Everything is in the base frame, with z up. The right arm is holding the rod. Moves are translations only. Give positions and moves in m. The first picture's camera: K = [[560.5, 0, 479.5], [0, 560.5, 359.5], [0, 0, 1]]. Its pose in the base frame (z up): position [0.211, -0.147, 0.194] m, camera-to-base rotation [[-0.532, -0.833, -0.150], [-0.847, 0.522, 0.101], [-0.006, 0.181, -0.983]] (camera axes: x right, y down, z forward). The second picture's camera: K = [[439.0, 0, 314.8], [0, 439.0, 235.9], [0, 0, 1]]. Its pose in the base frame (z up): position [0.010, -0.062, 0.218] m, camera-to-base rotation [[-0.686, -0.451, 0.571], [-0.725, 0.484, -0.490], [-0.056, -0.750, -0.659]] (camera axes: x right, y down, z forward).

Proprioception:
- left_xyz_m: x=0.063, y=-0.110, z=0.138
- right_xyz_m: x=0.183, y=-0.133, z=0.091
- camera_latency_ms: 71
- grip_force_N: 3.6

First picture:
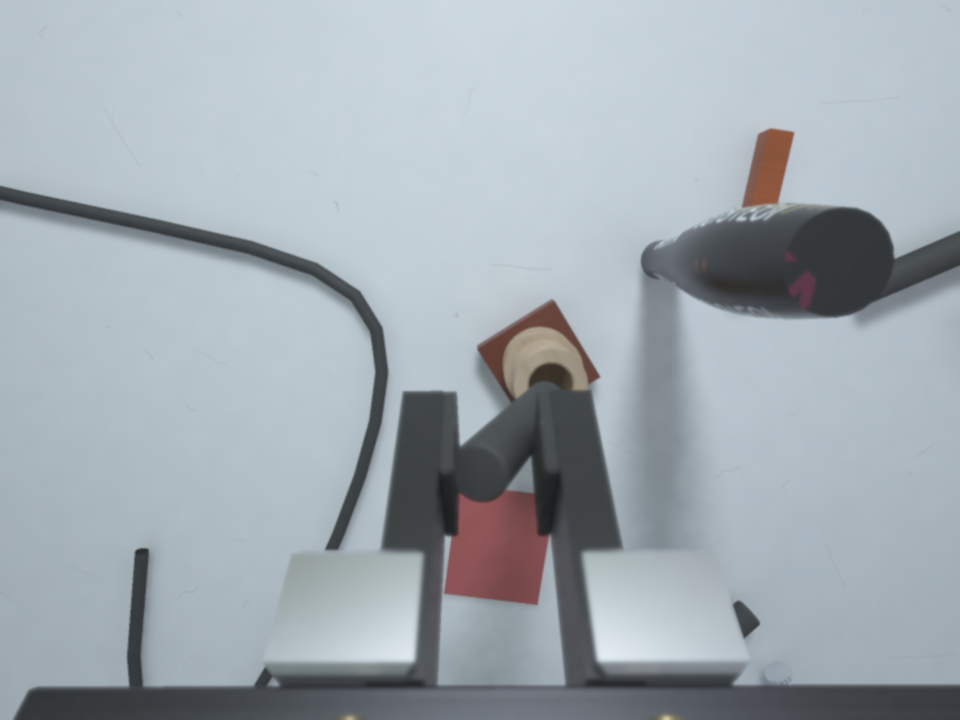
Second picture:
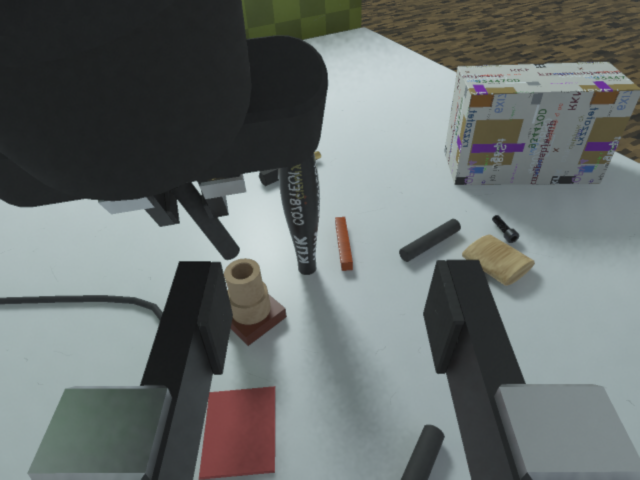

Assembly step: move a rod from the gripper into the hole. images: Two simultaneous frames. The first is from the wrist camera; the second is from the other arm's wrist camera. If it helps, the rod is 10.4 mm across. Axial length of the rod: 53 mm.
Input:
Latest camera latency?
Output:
71 ms

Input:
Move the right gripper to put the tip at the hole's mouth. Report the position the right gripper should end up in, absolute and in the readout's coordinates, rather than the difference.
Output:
x=0.182, y=-0.136, z=0.076
